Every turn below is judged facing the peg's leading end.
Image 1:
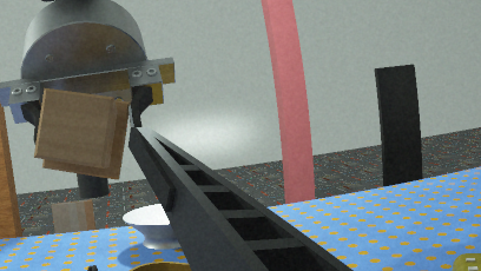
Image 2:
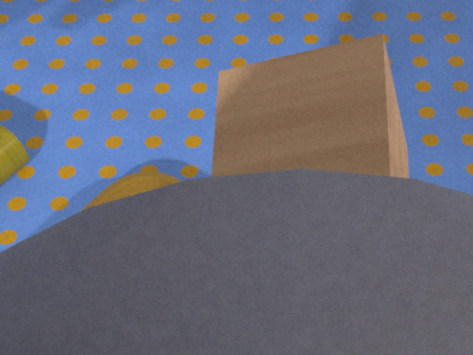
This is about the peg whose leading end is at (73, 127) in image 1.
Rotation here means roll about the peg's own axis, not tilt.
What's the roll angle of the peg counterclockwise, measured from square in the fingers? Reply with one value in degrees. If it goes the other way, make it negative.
-15.8
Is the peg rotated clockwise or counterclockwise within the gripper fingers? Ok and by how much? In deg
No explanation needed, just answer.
15.8° clockwise
